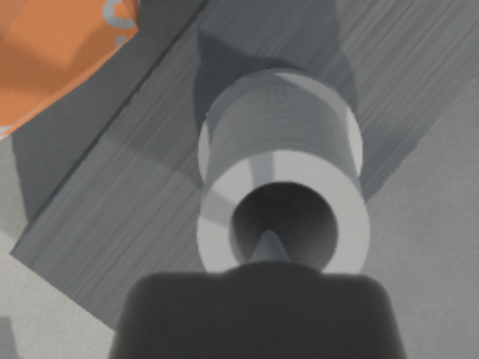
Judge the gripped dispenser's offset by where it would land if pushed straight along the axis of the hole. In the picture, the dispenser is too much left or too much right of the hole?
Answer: Too much left
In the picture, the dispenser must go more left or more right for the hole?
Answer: More right
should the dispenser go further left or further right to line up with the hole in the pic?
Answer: further right
